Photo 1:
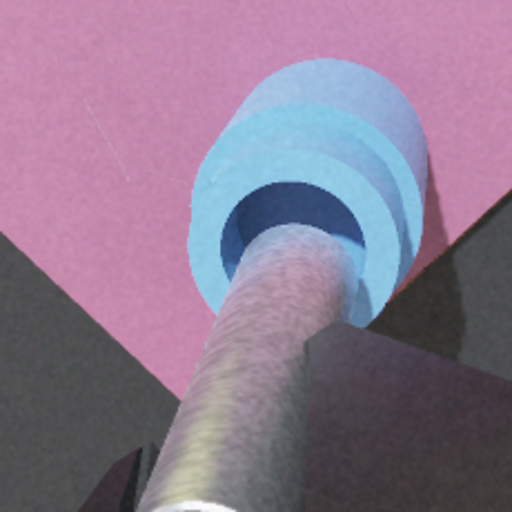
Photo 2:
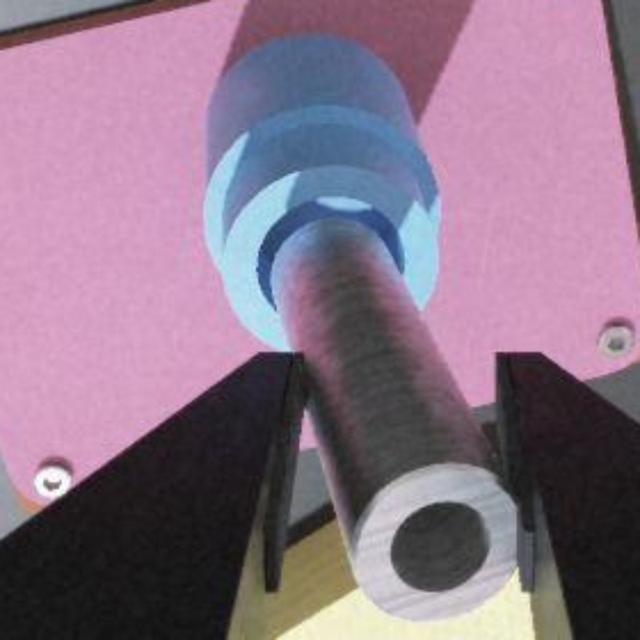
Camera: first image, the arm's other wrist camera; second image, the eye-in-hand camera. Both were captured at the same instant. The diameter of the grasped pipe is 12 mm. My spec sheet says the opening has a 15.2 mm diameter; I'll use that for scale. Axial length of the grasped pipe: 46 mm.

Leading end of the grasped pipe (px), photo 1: [297, 279]
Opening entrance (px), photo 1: [292, 251]
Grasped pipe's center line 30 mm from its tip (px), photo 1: [244, 449]
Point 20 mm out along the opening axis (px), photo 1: [265, 325]
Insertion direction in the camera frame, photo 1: [0.16, -0.24, 0.96]
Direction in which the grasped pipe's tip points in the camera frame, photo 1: [0.18, -0.34, 0.92]
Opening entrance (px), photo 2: [331, 265]
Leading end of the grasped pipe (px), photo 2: [331, 275]
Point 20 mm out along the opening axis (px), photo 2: [349, 370]
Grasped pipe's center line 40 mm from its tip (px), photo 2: [422, 500]
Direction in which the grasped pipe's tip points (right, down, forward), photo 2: [-0.20, -0.26, 0.94]
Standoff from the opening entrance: 5 mm
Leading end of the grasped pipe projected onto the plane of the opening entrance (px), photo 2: [327, 251]
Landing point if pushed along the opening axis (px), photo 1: [303, 261]

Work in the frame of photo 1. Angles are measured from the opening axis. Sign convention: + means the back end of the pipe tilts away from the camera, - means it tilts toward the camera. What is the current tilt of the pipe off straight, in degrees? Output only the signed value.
+6

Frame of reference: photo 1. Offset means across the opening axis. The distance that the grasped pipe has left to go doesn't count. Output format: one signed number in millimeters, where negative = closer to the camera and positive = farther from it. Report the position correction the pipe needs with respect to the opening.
-1

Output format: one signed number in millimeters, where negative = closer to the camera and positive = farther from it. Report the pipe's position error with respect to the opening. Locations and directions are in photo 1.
1

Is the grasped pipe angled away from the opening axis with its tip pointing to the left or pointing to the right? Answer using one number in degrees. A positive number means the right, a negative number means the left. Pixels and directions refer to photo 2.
-5
